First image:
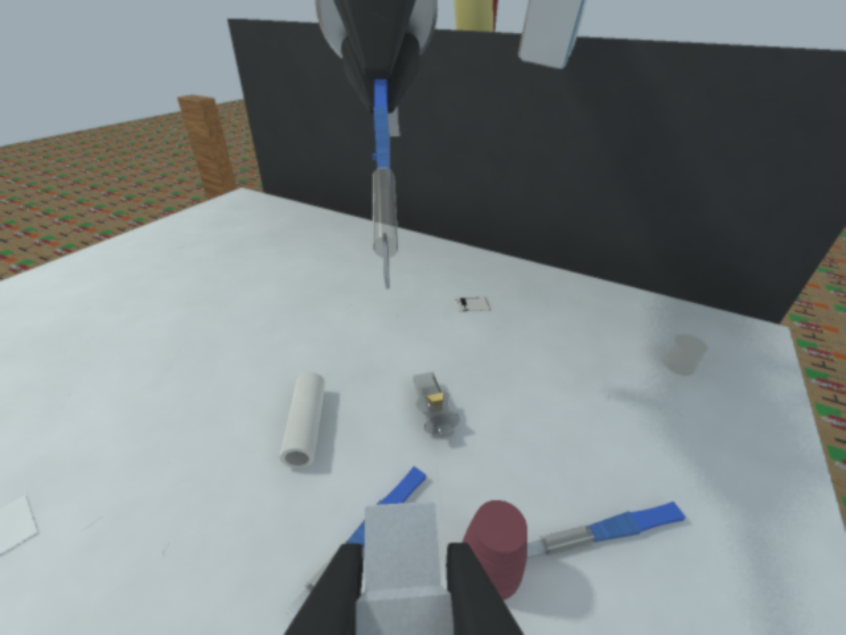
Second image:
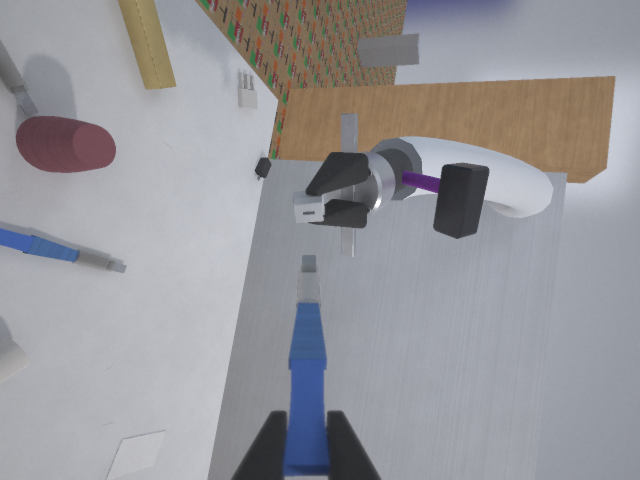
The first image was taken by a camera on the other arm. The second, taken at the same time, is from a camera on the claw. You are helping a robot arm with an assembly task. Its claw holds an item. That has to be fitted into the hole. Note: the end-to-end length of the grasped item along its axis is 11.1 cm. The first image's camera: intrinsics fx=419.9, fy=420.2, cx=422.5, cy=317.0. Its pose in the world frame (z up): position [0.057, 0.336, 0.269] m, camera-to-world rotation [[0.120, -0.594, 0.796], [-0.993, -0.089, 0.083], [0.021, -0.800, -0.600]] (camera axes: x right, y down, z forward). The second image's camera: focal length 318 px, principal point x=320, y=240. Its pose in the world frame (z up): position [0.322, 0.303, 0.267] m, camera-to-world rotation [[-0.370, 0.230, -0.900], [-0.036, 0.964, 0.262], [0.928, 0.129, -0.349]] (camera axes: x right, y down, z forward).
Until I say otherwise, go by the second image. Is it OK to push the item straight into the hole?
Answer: Not yet. Turn the item 5° anticlockwise, as seen from its tail end. Shift the item 0.7 mm to the left and 1.2 mm nearer to the camera. Then slide it straight in.

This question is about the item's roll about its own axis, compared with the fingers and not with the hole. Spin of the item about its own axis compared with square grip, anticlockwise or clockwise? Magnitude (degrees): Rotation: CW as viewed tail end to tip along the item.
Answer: 0°
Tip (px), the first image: x=386, y=283
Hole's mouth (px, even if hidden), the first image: x=398, y=508
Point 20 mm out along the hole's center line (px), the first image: x=395, y=424
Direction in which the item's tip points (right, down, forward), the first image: [0.07, 0.87, -0.50]
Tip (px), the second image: x=309, y=255
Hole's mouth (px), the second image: x=308, y=213
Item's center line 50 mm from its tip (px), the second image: x=308, y=312
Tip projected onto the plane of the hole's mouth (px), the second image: x=309, y=214
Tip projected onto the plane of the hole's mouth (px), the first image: x=393, y=508
